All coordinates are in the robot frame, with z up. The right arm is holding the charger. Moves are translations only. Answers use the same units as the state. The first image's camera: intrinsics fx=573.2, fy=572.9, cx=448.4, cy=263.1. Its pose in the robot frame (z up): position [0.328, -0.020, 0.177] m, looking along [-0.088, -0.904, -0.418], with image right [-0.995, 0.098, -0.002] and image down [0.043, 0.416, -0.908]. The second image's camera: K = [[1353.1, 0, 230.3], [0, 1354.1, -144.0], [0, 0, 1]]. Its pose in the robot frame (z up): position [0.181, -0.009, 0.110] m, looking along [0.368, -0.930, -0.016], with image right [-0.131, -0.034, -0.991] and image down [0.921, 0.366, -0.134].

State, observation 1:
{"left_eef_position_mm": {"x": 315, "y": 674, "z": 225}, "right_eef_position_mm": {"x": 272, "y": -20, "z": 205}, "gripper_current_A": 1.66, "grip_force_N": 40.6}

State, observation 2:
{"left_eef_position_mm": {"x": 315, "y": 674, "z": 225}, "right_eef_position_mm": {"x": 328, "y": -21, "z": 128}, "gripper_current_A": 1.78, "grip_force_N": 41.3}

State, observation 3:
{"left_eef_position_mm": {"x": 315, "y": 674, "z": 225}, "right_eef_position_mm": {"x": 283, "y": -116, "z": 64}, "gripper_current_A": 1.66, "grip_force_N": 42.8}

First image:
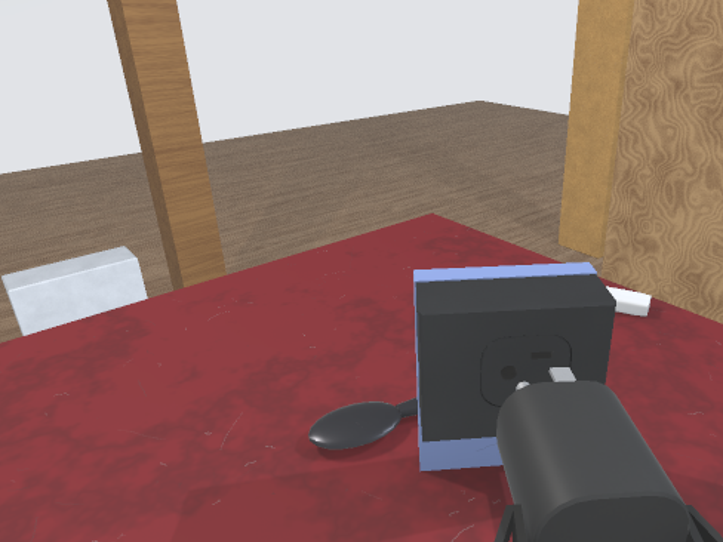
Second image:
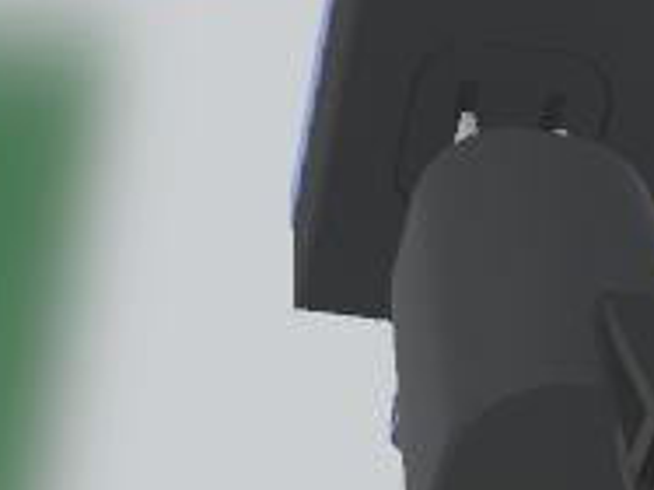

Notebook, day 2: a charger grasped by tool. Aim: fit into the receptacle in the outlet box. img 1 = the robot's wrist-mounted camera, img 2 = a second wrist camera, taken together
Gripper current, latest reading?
1.66 A
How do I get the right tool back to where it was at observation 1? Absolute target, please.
{"x": 272, "y": -20, "z": 205}
